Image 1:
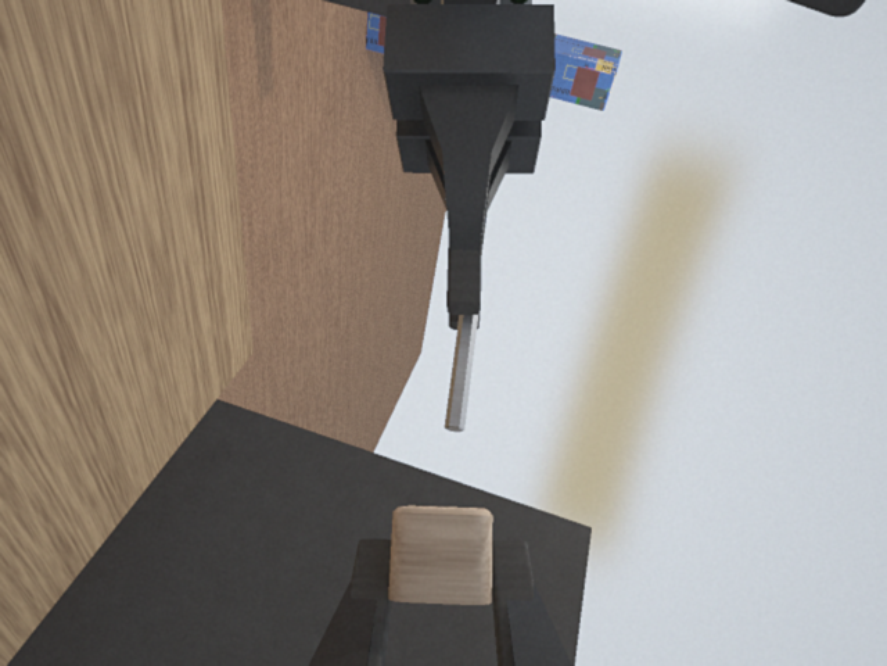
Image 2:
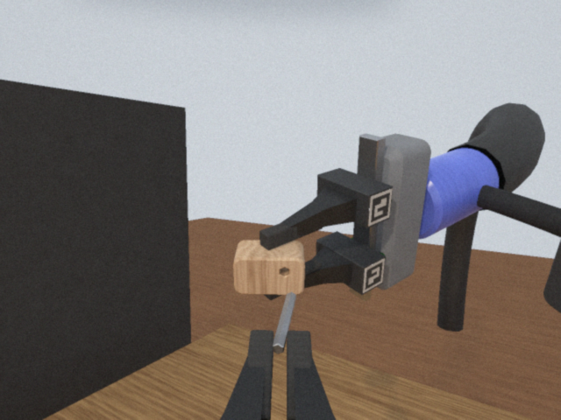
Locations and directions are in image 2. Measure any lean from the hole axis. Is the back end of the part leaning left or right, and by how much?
Left, 8°
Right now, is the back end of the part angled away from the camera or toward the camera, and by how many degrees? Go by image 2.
Toward the camera, 6 degrees
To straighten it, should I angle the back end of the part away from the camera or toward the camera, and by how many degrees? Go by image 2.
Away from the camera, 6 degrees
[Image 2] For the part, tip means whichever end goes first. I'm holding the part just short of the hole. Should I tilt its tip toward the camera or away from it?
Toward the camera.
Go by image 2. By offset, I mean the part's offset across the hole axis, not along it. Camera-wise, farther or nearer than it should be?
Farther
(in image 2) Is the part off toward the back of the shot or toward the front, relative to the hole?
Toward the back
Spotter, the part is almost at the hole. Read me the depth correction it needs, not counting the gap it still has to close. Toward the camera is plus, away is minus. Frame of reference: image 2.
+1.1 mm
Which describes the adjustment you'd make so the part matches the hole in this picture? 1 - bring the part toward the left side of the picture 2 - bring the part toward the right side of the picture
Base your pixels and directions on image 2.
1
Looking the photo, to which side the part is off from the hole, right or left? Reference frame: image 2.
Right
